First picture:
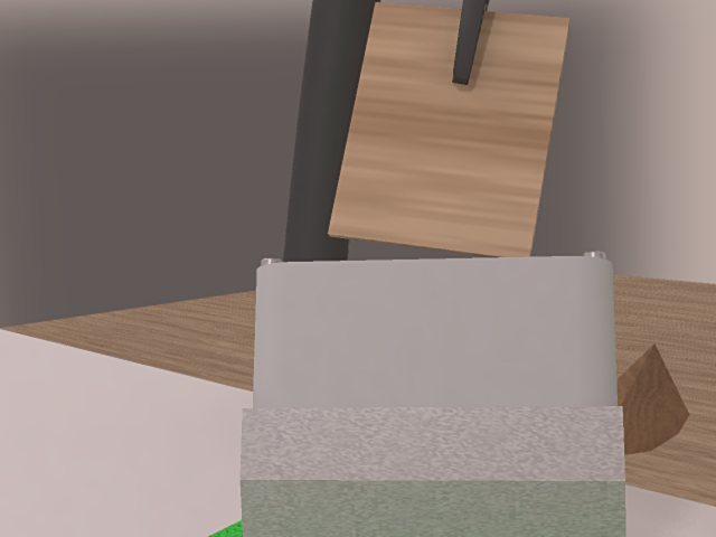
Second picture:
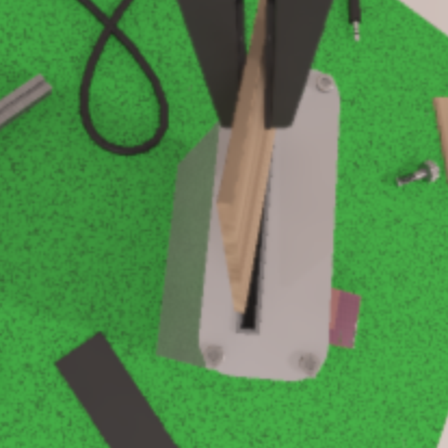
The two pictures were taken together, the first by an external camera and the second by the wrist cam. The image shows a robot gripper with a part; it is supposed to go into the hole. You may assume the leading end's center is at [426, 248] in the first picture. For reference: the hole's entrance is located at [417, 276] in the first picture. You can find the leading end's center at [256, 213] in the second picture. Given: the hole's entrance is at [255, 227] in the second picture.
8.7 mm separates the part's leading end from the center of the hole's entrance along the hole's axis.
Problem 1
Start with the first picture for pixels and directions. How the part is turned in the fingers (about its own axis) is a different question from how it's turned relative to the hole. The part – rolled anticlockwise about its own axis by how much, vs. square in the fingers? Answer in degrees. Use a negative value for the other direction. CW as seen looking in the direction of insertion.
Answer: -10
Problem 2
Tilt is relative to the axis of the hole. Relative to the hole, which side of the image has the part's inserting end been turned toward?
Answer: Left
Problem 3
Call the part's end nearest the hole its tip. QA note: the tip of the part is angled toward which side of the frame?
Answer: Left
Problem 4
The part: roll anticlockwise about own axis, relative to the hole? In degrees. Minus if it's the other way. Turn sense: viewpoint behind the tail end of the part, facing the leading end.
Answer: -5
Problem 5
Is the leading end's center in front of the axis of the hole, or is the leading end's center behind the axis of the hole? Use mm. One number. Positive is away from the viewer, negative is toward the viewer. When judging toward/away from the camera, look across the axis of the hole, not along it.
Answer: 0
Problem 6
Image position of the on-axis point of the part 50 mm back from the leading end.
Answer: [455, 98]
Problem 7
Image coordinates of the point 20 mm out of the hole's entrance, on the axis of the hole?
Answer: [417, 213]
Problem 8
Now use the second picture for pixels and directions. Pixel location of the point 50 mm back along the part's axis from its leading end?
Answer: [255, 133]
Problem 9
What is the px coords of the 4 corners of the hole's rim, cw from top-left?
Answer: [256, 132], [270, 133], [255, 329], [240, 328]
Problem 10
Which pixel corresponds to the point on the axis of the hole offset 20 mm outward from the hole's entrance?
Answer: [255, 214]
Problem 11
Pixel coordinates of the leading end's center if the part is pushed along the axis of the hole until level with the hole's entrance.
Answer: [256, 218]
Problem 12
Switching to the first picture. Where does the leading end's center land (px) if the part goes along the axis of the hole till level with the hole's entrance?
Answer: [426, 275]
